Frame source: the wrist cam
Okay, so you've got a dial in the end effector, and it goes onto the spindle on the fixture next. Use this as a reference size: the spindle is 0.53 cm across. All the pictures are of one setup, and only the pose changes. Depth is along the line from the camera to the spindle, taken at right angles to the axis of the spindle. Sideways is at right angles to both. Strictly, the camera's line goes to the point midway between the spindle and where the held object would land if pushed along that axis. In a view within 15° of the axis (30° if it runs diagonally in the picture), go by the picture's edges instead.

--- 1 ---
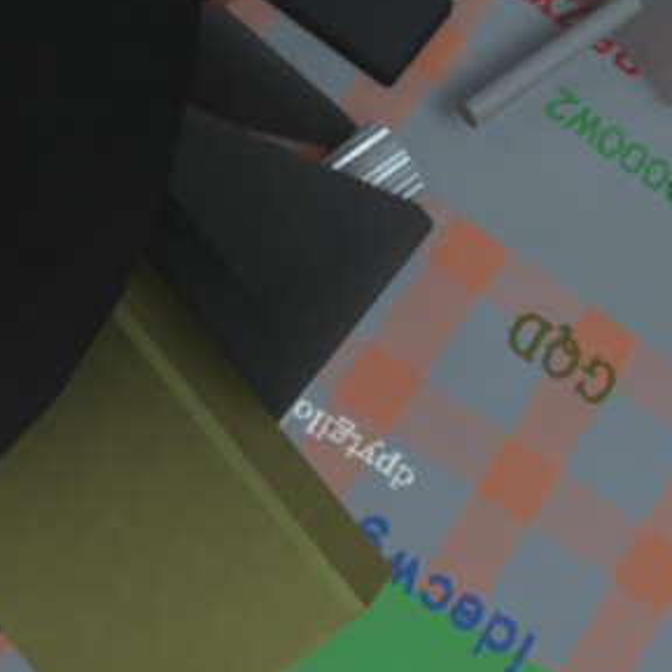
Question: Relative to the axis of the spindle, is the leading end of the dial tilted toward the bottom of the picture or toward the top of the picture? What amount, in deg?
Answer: Up, 1°

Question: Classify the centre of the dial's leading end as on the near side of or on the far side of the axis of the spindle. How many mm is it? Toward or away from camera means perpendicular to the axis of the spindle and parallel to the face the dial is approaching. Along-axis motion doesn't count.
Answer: Far side, 0.4 mm

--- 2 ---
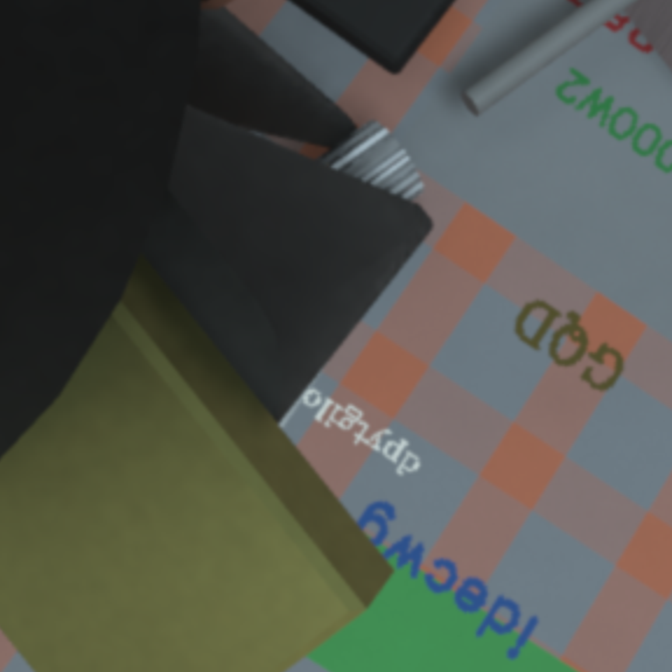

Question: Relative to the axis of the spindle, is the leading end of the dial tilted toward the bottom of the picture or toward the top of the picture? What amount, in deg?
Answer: 0°

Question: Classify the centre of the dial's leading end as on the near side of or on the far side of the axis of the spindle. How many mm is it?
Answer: 0.0 mm

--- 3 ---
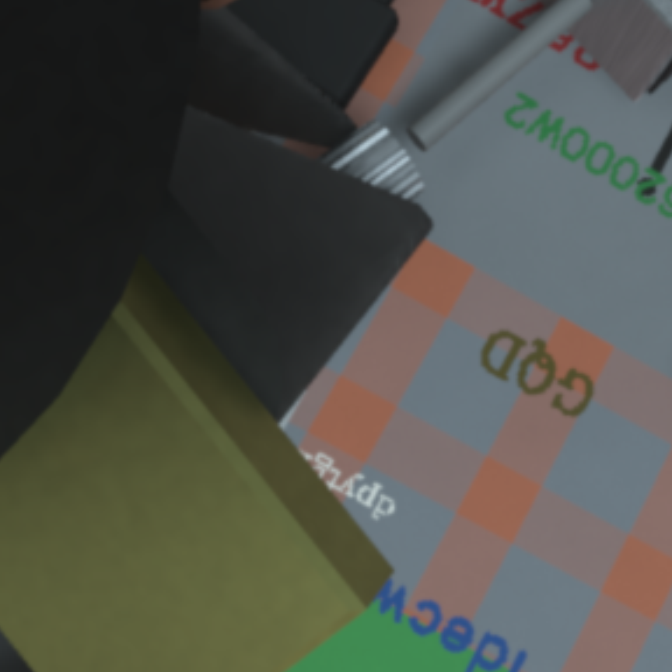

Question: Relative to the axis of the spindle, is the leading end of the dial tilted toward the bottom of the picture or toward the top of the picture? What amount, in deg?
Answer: Down, 4°

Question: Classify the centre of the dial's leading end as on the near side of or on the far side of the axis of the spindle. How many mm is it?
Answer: Far side, 0.1 mm

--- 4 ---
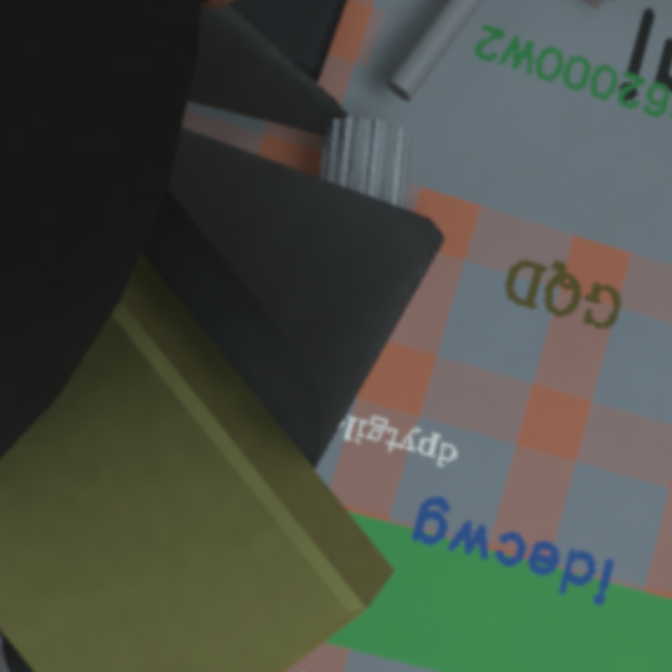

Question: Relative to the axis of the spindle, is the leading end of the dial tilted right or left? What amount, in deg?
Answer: Left, 29°

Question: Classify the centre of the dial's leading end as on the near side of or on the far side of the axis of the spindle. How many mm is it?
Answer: Near side, 0.1 mm

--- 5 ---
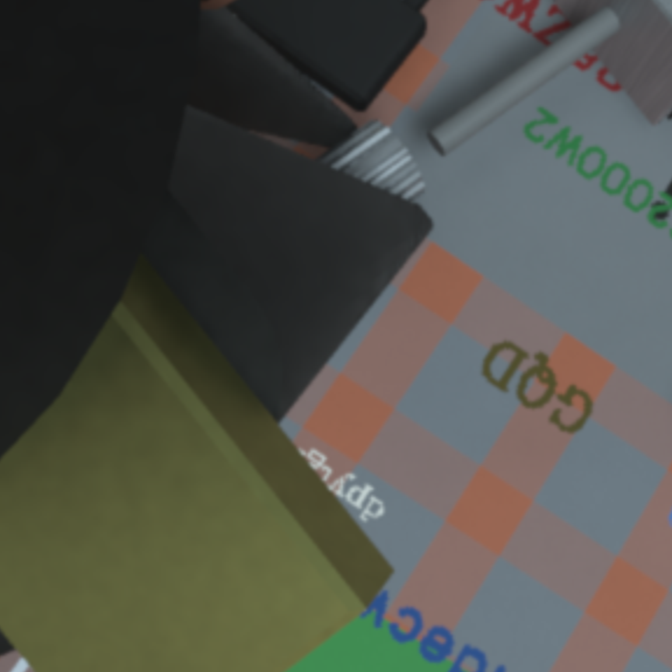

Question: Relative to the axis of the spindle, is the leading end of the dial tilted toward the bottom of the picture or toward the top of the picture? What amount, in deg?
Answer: 0°

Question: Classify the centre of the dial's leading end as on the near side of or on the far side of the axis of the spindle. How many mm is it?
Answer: Far side, 1.1 mm

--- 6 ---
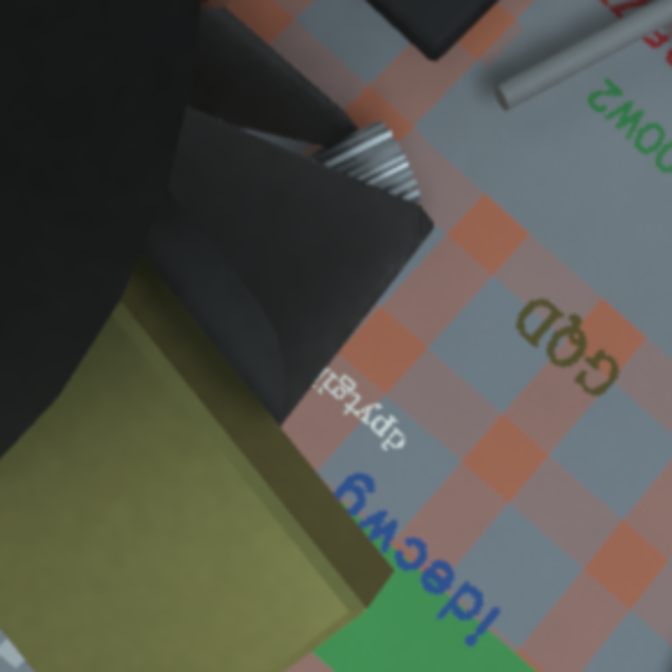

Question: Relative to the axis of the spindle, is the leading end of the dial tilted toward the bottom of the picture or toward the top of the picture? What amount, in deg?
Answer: Down, 2°

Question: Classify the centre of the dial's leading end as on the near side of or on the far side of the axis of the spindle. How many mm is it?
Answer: Near side, 3.0 mm

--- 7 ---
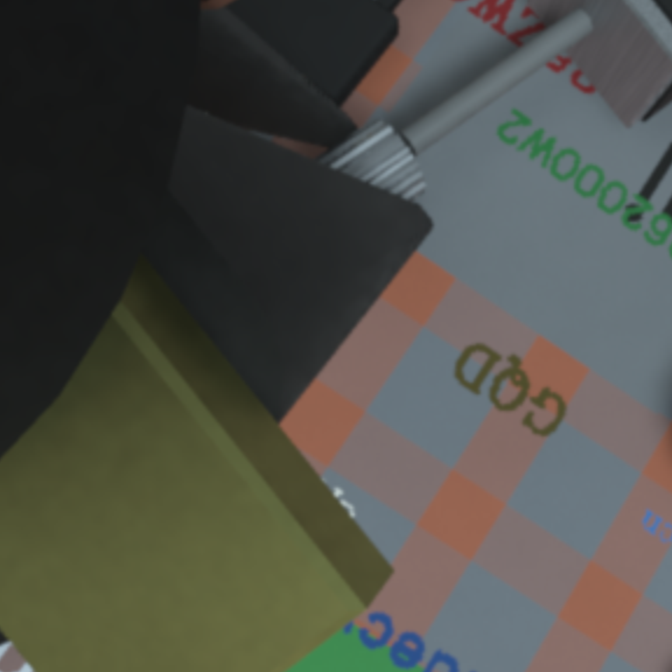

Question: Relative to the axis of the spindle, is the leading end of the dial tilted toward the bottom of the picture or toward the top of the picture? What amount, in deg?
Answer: Down, 1°

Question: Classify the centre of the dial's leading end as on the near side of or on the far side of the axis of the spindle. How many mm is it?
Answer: Far side, 0.7 mm

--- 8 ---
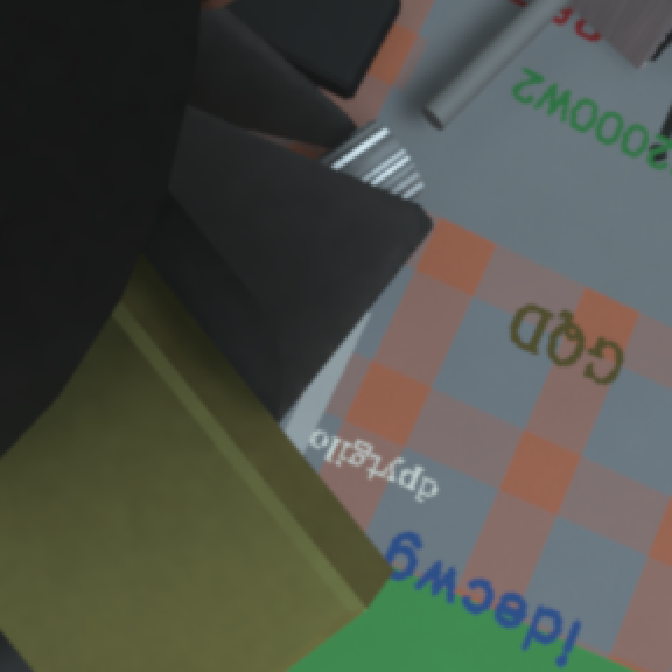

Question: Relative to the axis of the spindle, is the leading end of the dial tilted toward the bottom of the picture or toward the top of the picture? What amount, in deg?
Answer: Down, 9°

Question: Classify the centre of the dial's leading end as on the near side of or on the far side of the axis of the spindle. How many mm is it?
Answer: Far side, 1.4 mm
